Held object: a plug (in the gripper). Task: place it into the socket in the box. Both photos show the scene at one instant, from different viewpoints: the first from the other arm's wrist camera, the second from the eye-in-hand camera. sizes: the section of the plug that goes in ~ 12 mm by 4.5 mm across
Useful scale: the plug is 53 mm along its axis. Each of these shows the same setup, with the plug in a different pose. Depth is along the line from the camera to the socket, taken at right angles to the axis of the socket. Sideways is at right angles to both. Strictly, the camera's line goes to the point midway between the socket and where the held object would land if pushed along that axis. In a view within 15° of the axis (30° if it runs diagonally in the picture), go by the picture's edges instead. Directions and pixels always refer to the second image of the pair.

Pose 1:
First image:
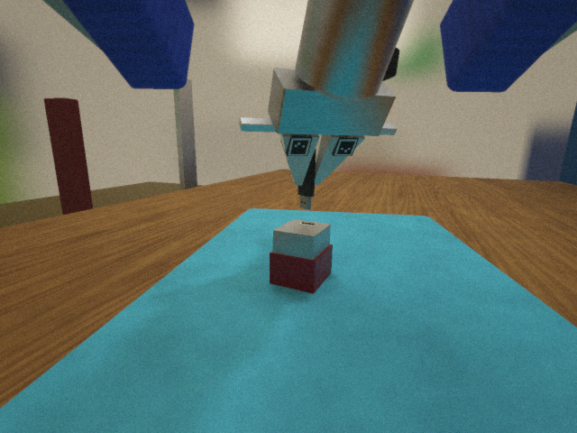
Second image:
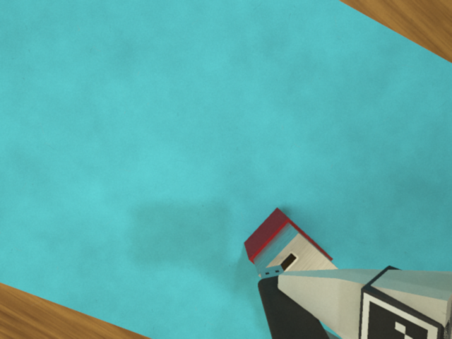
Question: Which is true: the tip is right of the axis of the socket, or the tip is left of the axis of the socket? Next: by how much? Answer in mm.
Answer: left, 10 mm
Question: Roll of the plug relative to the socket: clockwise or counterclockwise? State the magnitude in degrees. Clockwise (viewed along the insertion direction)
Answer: clockwise, 36.1°
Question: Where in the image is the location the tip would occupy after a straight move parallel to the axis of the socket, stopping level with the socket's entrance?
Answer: (266, 260)
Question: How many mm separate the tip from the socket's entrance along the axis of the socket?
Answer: 11 mm

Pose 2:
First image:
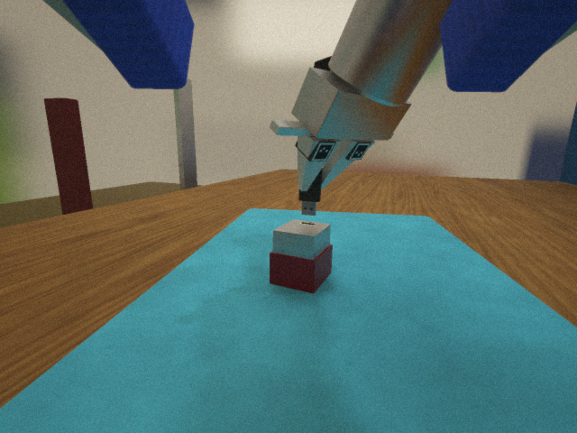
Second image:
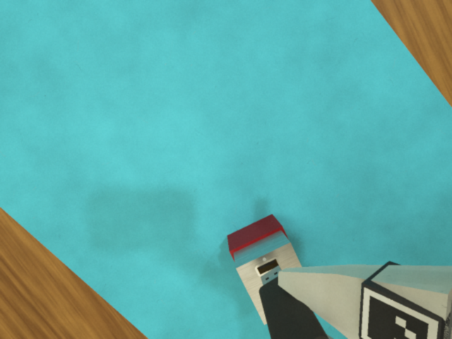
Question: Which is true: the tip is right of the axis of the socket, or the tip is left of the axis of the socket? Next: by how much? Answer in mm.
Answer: 0 mm
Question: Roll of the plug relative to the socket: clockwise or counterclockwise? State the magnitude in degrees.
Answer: counterclockwise, 6.3°
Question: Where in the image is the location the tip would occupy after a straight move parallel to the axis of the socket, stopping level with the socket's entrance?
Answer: (268, 266)
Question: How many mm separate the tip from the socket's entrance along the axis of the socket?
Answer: 8 mm

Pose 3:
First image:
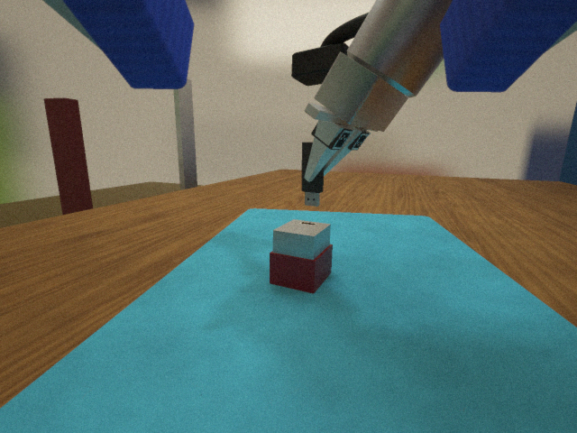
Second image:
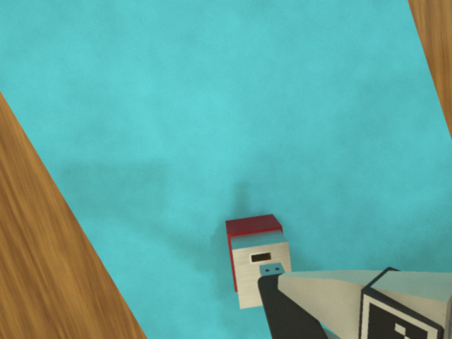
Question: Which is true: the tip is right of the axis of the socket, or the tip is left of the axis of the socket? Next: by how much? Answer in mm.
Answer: right, 3 mm
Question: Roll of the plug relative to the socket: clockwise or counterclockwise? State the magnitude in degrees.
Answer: clockwise, 0.1°
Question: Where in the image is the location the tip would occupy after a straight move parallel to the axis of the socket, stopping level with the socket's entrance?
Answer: (263, 252)
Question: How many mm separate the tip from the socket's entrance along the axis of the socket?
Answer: 16 mm

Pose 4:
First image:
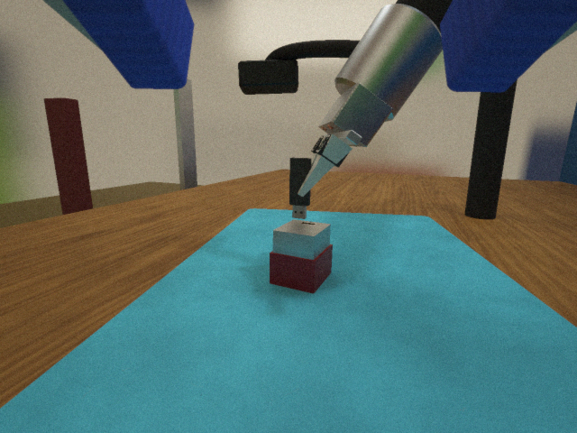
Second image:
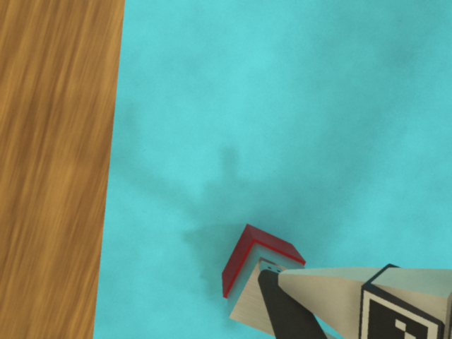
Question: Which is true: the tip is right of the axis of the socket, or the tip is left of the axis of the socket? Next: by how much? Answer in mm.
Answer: left, 3 mm
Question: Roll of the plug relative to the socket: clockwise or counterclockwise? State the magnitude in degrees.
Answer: counterclockwise, 3.9°
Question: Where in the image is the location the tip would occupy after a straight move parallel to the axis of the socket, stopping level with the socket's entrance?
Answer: (268, 265)
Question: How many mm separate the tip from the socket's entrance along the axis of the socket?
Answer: 3 mm

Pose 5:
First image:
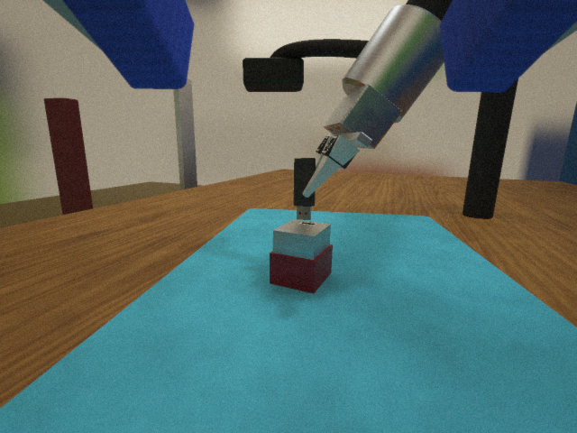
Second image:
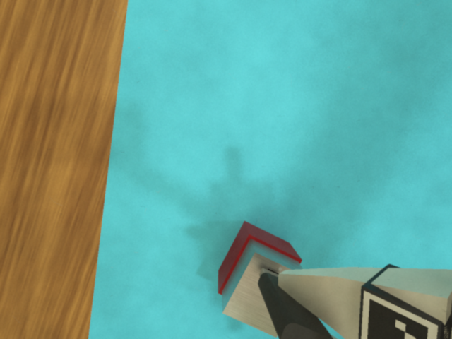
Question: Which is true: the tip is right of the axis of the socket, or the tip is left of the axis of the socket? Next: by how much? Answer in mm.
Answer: left, 2 mm
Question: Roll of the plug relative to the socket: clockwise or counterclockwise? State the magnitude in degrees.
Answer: counterclockwise, 3.6°
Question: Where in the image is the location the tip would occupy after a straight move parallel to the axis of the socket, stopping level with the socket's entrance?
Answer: (269, 272)
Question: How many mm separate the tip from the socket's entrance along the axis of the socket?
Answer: 3 mm
